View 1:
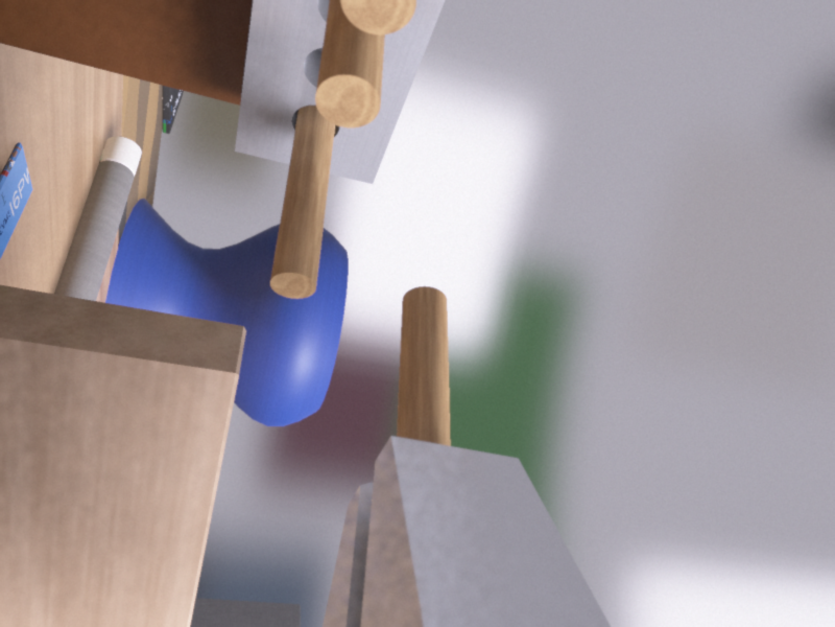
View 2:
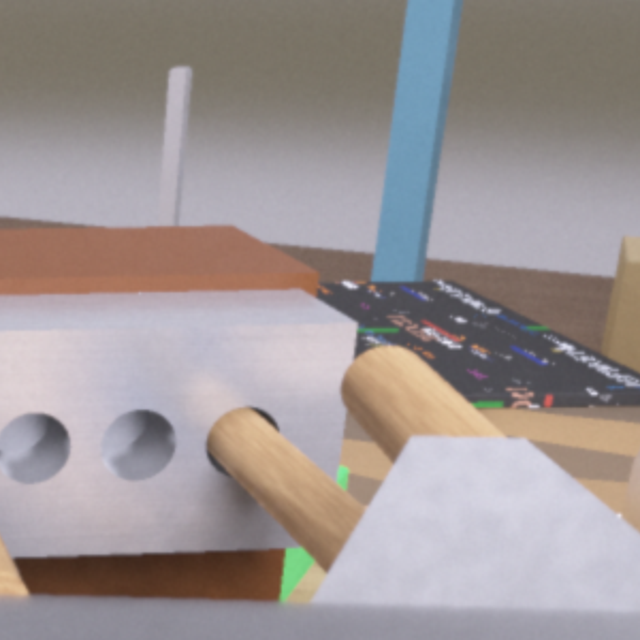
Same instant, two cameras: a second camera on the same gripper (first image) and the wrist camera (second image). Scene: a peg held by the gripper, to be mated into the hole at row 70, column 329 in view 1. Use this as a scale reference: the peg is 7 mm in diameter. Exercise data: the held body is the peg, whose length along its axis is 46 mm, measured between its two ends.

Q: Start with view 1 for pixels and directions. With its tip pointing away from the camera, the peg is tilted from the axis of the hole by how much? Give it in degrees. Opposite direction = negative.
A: 8

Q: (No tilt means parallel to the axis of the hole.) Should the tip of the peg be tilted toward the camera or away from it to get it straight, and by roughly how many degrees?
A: Toward the camera, 8°

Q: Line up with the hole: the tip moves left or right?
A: left

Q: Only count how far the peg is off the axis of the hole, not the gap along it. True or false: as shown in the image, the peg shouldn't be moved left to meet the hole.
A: False

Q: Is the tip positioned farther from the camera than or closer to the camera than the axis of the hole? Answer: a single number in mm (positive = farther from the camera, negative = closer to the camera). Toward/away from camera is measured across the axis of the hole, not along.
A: 12

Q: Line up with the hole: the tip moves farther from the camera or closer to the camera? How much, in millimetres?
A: 12 mm closer

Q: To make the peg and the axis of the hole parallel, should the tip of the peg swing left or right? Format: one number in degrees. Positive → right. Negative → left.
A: -1

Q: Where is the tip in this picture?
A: [424, 301]

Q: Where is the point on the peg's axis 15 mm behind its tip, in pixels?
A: [423, 382]

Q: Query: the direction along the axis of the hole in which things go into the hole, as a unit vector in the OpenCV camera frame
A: [0.01, -0.85, 0.53]

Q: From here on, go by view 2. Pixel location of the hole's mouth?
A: [138, 445]

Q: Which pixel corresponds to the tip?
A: [384, 385]

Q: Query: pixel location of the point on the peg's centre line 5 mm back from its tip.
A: [406, 408]

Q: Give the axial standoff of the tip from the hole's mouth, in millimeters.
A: 38

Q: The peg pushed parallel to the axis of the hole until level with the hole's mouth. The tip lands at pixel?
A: [218, 276]

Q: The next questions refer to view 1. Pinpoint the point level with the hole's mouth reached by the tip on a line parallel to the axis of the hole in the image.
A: [425, 132]
